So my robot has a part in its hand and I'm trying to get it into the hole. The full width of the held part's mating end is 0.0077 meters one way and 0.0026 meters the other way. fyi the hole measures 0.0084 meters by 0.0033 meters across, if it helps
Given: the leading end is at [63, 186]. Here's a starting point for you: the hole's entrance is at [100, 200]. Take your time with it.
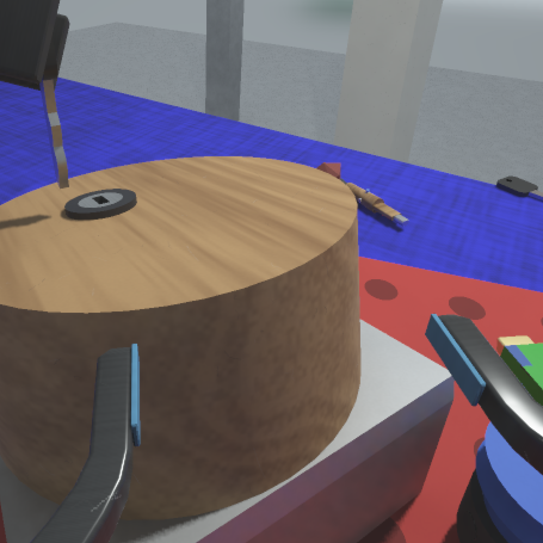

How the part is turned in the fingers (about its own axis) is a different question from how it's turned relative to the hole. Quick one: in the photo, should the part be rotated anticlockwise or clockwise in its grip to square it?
It should be rotated clockwise in its grip.

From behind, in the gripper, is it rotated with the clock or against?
against

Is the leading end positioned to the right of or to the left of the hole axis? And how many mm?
10 mm left

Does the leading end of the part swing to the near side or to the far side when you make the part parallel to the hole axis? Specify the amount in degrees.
4° to the near side
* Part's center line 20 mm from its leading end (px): [52, 121]
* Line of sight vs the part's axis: 71°
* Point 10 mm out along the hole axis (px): [95, 169]
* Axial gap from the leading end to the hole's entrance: 7 mm
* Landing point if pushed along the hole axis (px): [67, 207]
